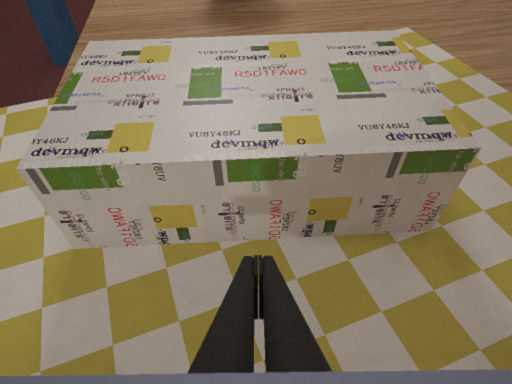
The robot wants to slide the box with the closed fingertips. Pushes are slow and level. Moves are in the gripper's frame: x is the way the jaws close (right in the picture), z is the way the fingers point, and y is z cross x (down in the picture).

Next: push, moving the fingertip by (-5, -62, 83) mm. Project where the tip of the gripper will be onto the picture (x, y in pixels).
(247, 109)

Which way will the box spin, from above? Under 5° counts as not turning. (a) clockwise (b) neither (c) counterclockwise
b
